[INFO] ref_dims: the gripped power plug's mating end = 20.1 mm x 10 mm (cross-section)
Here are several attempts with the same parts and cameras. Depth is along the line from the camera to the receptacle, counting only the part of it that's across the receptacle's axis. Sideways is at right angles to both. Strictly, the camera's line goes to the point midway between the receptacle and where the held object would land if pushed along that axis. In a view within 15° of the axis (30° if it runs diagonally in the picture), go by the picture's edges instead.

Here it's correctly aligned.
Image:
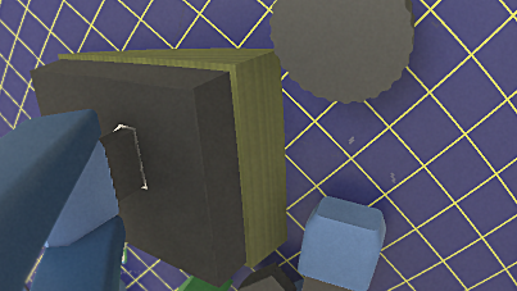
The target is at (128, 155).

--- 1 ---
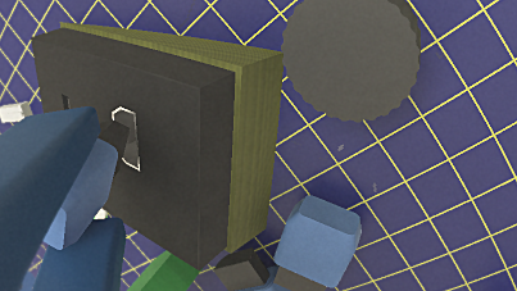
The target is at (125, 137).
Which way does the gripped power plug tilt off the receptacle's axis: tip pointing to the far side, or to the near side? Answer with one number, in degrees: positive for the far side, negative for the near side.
13

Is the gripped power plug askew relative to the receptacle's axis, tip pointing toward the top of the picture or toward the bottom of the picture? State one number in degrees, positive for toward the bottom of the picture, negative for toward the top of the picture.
-16

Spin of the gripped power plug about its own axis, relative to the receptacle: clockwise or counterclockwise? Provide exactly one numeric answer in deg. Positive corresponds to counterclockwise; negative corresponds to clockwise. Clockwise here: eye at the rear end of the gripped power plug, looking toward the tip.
-21

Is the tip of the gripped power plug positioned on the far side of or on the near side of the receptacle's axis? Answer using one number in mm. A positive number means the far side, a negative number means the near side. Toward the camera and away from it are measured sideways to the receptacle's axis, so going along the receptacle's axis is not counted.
2.2

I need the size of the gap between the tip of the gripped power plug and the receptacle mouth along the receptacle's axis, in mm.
4.4

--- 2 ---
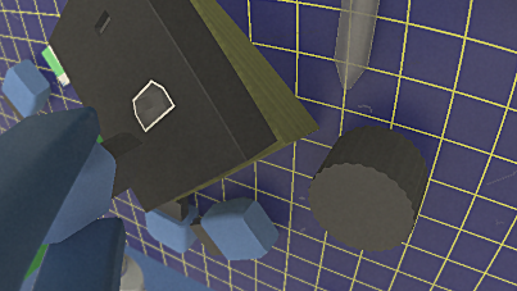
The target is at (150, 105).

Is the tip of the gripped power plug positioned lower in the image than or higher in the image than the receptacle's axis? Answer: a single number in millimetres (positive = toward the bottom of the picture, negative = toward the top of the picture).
12.5

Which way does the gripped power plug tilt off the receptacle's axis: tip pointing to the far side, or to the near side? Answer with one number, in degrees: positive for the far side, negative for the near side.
3

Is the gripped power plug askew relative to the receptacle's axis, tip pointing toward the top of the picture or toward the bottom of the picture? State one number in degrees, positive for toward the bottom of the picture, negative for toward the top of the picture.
-2

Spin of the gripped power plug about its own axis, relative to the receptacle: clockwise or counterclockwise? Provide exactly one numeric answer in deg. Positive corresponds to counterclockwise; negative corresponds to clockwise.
27

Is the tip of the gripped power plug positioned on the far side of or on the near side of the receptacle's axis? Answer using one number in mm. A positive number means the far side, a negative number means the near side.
2.6

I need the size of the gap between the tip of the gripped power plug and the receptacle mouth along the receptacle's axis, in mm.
15.1

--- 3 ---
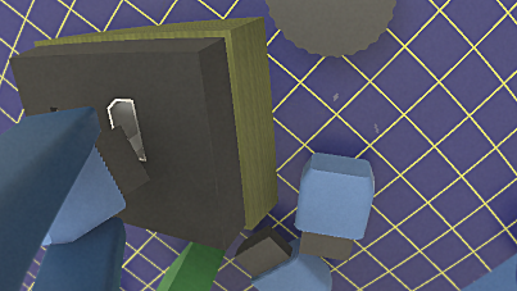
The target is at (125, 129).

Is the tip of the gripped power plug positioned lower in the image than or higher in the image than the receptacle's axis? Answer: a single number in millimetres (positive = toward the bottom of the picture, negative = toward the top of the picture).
7.7

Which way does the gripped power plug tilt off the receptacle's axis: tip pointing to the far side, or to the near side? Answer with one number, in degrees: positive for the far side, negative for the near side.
-7

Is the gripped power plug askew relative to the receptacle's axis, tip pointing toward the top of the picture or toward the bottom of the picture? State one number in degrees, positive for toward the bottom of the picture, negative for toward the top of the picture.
6

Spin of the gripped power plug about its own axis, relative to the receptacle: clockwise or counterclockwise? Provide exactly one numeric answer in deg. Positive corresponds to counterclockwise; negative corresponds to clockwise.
29

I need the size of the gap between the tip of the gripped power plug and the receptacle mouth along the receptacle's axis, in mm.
4.3

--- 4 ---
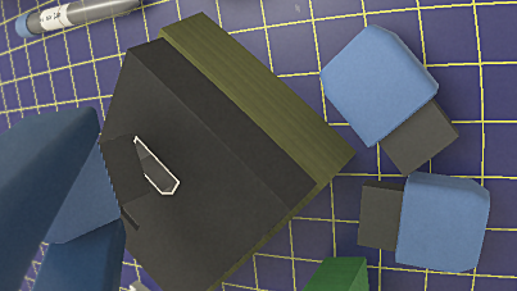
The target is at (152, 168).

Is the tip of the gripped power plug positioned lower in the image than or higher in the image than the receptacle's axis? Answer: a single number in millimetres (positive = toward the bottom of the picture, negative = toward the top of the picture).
-4.7

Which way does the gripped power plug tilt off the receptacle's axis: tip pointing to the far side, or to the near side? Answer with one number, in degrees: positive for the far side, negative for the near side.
-3

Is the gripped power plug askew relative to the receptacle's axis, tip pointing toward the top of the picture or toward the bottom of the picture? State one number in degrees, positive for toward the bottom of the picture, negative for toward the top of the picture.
7

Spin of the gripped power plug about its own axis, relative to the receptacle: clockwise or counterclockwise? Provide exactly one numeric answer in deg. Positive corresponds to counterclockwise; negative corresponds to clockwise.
-34

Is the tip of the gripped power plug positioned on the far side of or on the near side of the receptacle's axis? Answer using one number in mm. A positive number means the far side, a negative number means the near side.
-2.6

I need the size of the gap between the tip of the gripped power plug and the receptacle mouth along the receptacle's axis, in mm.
7.3

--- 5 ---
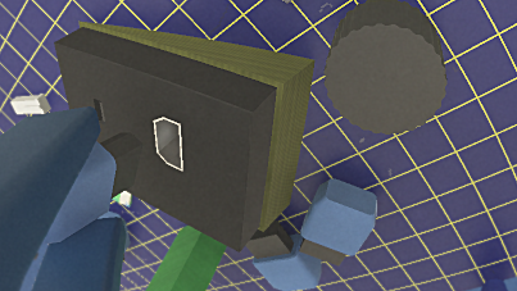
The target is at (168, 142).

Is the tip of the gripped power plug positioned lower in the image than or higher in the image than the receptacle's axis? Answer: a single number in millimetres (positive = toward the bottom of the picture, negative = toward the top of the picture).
-5.6

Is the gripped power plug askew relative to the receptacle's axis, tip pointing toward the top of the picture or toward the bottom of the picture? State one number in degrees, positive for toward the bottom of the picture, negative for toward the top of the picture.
10

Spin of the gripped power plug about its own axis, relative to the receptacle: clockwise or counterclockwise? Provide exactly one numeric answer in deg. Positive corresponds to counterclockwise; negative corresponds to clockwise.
-14

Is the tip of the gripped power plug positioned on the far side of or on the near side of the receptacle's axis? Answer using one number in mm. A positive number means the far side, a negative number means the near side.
-3.2

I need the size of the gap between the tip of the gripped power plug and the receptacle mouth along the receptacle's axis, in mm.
18.1
